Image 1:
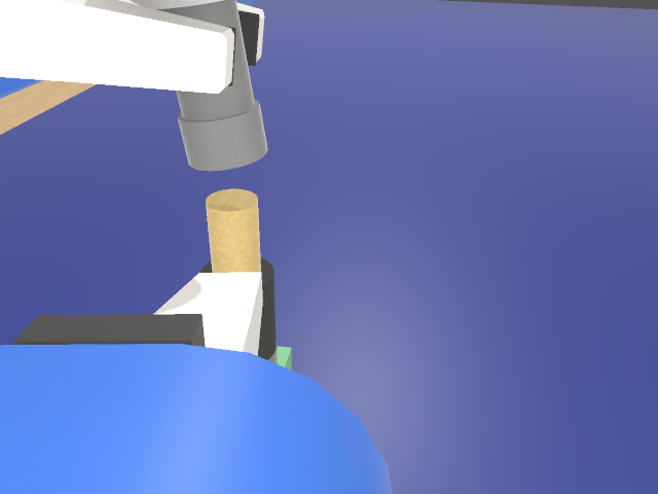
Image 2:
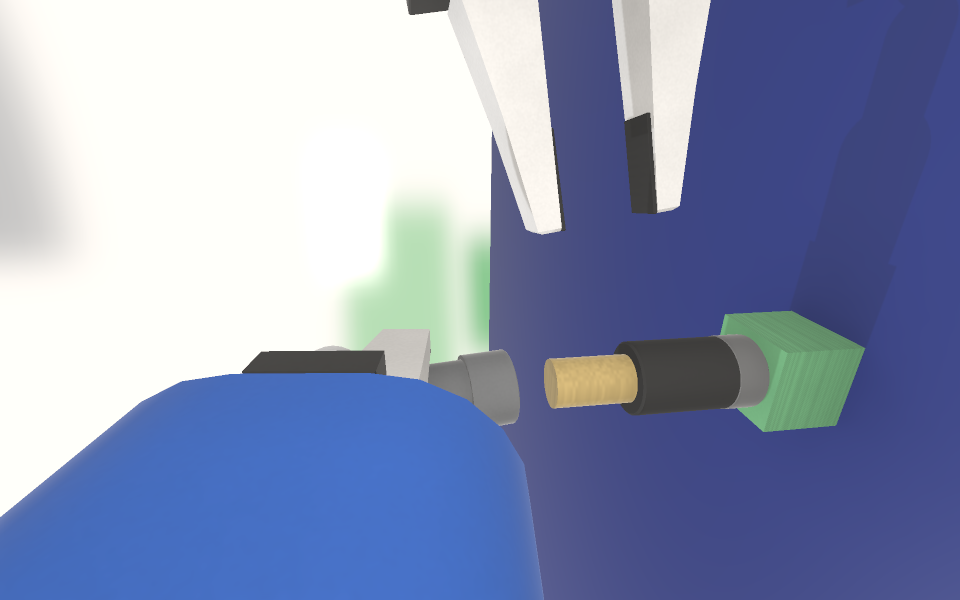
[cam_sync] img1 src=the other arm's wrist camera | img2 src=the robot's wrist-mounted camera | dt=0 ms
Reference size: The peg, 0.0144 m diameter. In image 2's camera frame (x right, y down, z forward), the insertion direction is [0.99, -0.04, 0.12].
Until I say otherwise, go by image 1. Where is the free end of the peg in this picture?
(231, 199)
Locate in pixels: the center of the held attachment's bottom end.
(228, 156)
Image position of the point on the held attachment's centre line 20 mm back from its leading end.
(212, 80)
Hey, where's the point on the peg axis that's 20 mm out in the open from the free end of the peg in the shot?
(226, 130)
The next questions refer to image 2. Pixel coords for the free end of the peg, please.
(550, 383)
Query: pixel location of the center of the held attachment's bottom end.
(507, 385)
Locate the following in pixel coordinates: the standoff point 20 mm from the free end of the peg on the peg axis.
(483, 388)
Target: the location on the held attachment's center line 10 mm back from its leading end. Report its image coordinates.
(474, 390)
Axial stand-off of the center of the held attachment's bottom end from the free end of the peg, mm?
12.9 mm
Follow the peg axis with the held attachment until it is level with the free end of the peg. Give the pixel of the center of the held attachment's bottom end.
(550, 382)
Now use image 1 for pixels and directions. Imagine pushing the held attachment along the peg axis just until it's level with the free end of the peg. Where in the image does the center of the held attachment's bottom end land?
(231, 200)
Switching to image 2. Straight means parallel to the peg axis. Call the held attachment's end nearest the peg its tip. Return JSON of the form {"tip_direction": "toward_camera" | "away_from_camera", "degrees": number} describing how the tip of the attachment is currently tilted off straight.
{"tip_direction": "away_from_camera", "degrees": 6.5}
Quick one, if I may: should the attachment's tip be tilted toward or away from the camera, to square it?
Toward
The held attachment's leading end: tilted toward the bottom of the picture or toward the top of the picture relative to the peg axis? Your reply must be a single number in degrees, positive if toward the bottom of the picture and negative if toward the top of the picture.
-4.8
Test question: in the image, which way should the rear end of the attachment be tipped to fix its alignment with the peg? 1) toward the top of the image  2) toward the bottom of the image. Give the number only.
1
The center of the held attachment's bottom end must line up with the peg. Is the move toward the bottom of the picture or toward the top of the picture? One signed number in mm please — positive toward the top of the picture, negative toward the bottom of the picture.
-0.2
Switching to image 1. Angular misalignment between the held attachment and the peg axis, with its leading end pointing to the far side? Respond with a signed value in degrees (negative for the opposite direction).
-3.1
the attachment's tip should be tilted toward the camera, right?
no
